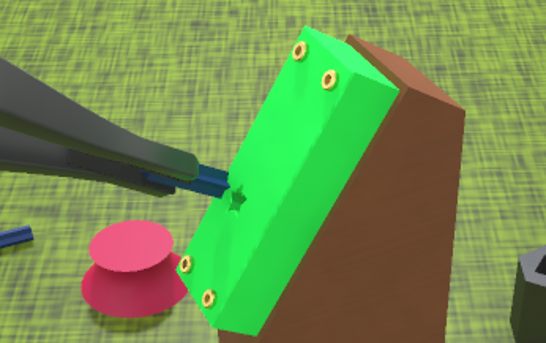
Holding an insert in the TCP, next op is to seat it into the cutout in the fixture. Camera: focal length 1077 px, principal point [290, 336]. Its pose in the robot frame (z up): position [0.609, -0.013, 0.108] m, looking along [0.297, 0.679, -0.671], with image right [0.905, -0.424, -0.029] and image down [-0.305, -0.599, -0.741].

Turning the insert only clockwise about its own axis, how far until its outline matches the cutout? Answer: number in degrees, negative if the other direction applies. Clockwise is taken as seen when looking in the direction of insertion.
-16
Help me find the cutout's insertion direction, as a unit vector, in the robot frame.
[0.84, 0.00, -0.55]
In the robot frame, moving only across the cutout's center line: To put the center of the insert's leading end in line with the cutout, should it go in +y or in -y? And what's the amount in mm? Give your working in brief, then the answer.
Move down in the image ≈ 3.0 mm, along [-0.51, -0.38, -0.77]
Move away from the camera ≈ -5.7 mm, along [-0.21, 0.93, -0.32]
y: 3.0 × -0.38 + -5.7 × 0.93 = -6.4 mm
Answer: 6.4 mm -y
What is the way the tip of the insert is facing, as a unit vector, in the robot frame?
[0.83, 0.06, -0.55]
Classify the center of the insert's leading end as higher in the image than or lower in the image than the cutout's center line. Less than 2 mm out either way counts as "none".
higher
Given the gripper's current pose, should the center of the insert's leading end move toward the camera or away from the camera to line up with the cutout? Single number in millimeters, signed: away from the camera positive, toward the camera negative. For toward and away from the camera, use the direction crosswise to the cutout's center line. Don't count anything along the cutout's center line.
-5.7
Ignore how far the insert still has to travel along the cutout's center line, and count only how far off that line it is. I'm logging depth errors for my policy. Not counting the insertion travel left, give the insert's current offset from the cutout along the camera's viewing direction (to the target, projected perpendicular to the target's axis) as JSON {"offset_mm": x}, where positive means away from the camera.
{"offset_mm": 5.7}
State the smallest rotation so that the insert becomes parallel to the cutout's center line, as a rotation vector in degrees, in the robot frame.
[-2, 0, -3]
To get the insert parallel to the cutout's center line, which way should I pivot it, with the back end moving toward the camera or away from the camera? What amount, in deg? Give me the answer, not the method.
3° away
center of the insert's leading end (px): [222, 184]
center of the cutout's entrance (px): [236, 200]
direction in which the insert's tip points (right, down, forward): [0.75, 0.12, 0.66]
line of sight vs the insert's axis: 54°
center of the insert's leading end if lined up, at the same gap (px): [230, 198]
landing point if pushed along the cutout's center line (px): [228, 186]
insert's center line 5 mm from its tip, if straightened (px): [207, 180]
